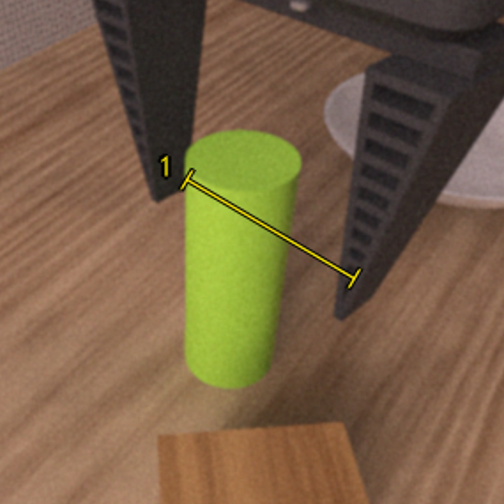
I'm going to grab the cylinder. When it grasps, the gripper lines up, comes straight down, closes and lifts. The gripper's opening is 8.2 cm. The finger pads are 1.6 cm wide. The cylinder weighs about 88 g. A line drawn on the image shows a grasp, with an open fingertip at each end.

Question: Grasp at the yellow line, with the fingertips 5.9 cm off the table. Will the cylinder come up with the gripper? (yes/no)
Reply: yes
